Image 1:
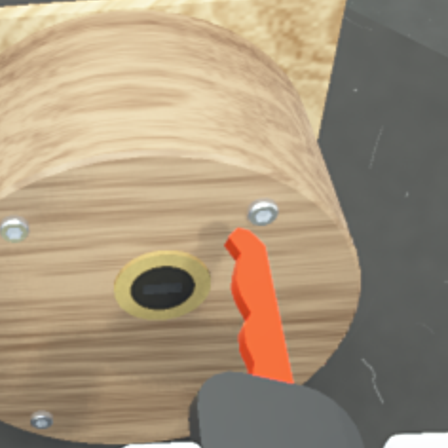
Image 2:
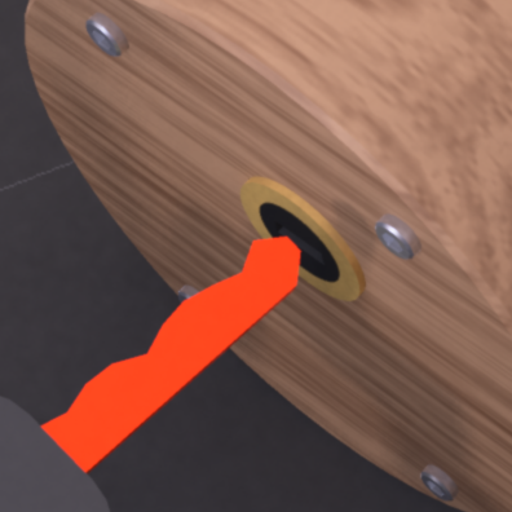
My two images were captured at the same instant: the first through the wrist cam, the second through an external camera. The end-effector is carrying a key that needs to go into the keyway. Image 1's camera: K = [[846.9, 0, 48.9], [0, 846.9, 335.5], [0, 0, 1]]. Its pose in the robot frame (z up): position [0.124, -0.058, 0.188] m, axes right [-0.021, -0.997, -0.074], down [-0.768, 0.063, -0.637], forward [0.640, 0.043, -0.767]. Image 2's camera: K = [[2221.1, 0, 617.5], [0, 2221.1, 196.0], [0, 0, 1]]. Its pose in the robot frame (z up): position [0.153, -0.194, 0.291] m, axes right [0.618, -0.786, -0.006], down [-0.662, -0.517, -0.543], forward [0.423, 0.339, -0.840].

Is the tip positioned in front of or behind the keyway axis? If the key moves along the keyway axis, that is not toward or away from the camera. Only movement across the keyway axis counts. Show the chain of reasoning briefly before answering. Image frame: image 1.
Image 1: tip at (241, 233), keyway at (162, 288)
Image 2: tip at (292, 246), keyway at (299, 242)
Let g be the gap along the axis, d the offset away from image 1's camera, and s the offset to the right in image 1
s ≈ 16.0 mm
In image 1 it looks -7.4 mm out along the axis: 0.74 g + 0.67 d - 0.04 s = -7.4
In image 2 it looks -0.2 mm across the axis (down is positive): 0.62 d + 0.79 s = -0.2
Solving: g = 9.6 mm, d = -20.7 mm
=> in front
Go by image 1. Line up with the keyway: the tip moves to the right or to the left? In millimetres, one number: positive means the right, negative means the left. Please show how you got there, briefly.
Tip at (241, 233), keyway at (162, 288)
Gap along the axis ≈ 9.7 mm
Pushed straight in, it lands at (232, 196)
Its miss has a component of 85.1 px to the right
Scale that way ≈ 5.31 px/mm
Offset = 85.1 / 5.31 = 16.0 mm
=> -16.0
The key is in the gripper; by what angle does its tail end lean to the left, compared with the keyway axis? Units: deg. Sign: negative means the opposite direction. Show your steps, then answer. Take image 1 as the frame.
Tip at (241, 233)
30 mm back along its center line: (265, 367)
If it were straight, that would be at (273, 371)
The difference has a component of 8.4 px to the left
At about 6.83 px/mm, that's 8.4 / 6.83 = 1.2 mm
Its tail end leans asin(1.2 / 30) = 2° that way, so its tip points to the right
=> +2
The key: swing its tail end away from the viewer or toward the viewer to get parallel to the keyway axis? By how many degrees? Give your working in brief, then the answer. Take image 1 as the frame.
If it were straight, the key would be seen about 45° from end-on
It's seen about 43° from end-on
Its tail end leans 45 - 43 = 2° toward the viewer, so its tip points away from the viewer
=> away, 2°
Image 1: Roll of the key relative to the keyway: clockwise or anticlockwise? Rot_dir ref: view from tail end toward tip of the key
clockwise
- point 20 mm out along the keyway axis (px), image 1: (173, 366)
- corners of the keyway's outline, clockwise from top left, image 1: (143, 285), (182, 282), (181, 291), (143, 294)
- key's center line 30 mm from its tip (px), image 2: (84, 428)
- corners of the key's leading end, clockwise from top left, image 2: (286, 236), (300, 250), (297, 256), (283, 242)
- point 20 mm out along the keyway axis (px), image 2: (184, 355)
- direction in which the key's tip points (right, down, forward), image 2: [0.65, -0.62, 0.43]
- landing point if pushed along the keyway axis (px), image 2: (351, 188)
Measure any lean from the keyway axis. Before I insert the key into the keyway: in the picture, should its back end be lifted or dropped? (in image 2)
Dropped
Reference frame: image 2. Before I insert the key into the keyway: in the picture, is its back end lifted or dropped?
Lifted
